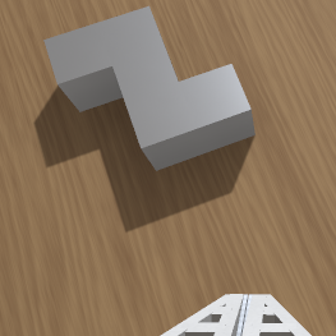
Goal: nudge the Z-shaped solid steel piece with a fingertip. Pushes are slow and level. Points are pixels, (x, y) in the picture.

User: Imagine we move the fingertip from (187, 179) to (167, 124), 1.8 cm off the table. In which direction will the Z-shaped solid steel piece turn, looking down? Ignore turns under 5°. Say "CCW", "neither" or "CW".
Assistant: neither

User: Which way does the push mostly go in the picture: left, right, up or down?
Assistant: up
